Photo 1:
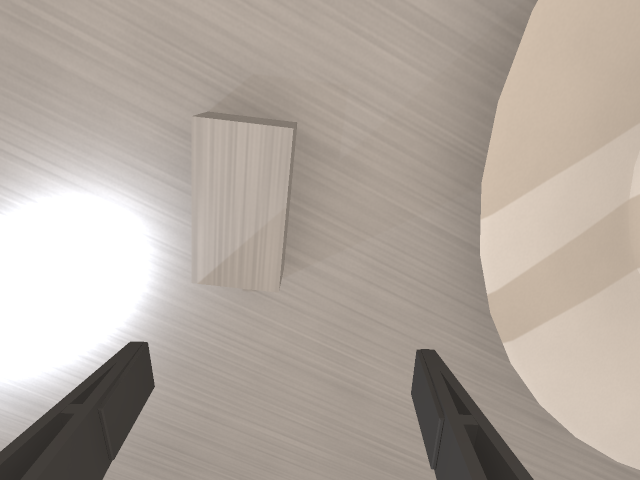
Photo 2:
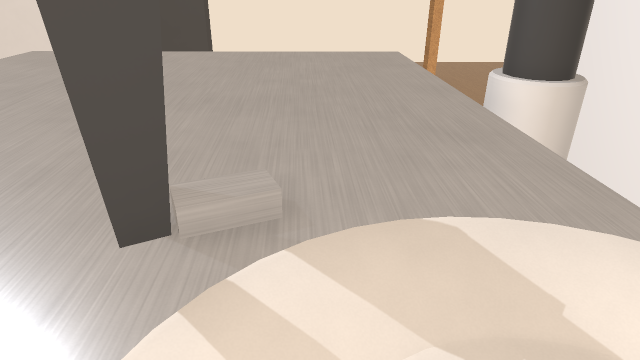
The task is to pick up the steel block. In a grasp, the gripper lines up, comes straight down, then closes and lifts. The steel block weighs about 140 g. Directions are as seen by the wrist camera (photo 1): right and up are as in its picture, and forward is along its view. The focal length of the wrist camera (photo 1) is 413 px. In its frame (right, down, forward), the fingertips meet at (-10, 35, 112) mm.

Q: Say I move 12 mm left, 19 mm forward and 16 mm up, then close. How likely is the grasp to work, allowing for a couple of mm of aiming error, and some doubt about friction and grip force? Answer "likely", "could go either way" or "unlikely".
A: unlikely

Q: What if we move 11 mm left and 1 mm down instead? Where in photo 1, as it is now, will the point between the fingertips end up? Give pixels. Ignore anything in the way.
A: (240, 370)

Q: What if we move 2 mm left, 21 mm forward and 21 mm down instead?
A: (282, 414)
